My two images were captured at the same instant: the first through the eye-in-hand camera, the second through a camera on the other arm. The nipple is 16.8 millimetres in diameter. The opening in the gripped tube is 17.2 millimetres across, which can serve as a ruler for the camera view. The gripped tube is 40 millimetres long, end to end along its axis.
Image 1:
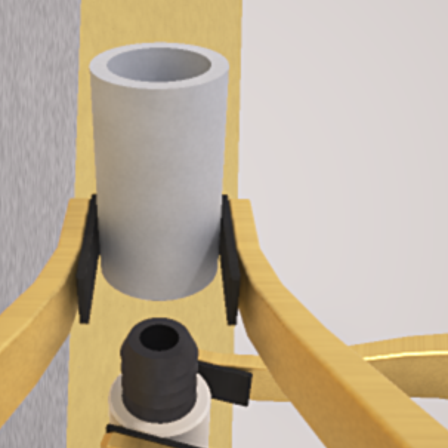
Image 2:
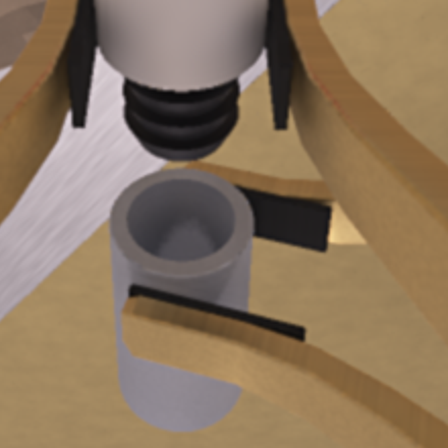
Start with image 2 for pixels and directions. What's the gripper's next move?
It's lined up and straight, so guide it straight on.

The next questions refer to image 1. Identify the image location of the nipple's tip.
(159, 337)

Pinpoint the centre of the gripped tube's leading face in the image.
(159, 265)

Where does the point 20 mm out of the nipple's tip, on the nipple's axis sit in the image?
(159, 258)

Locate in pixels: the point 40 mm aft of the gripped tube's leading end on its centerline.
(159, 65)

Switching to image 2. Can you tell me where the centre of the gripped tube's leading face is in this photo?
(181, 218)

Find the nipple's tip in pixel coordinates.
(181, 130)

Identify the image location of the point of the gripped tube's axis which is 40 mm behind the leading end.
(181, 371)

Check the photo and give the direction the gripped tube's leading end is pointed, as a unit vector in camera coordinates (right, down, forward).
[-0.01, -0.83, -0.56]

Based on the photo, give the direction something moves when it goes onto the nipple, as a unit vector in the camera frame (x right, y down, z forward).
[-0.01, -0.83, -0.56]

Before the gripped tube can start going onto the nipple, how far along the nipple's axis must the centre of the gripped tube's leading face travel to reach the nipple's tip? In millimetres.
18.4 mm

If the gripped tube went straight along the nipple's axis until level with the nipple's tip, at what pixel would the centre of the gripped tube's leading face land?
(181, 130)

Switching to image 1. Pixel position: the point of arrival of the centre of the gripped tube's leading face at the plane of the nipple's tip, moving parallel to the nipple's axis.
(159, 337)
